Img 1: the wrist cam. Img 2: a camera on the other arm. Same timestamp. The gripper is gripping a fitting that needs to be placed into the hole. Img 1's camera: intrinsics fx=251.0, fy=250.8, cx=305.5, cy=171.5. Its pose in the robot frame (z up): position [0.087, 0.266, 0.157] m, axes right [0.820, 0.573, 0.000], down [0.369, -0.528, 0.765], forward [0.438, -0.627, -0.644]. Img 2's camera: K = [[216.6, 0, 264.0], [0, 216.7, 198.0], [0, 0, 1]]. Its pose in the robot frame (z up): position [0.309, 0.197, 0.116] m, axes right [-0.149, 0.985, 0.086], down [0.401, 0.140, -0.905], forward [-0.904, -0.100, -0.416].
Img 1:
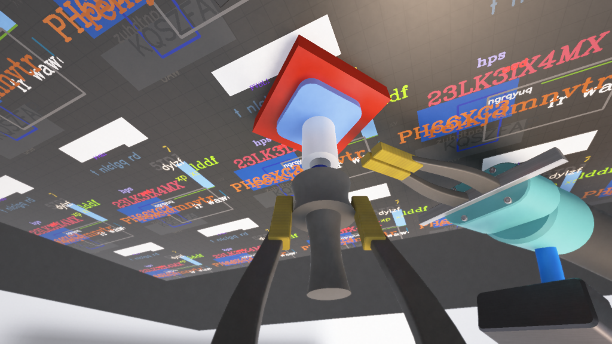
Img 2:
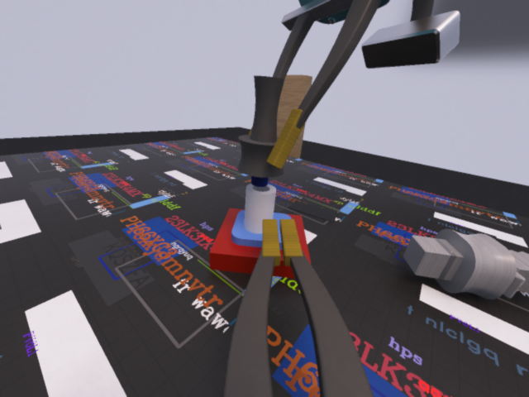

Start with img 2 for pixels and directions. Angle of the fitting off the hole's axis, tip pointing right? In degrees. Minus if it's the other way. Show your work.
Tip at (259,183)
50 mm back along its center line: (266,111)
If it were straight, that would be at (265,111)
The difference has a component of 0.8 px right
At about 1.55 px/mm, that's 0.8 / 1.55 = 0.5 mm
Its tail end leans asin(0.5 / 50) = 1° that way, so its tip points left
Answer: -1
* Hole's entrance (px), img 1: (320,164)
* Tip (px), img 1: (319,171)
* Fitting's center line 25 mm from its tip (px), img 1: (322,206)
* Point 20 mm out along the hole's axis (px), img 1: (321,191)
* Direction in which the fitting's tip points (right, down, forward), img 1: [-0.02, -0.76, 0.64]
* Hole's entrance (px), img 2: (261,188)
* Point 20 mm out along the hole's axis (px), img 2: (263,162)
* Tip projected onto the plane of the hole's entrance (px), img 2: (259,188)
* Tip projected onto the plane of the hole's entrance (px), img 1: (319,166)
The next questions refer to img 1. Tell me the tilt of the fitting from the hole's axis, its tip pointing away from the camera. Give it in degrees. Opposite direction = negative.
0
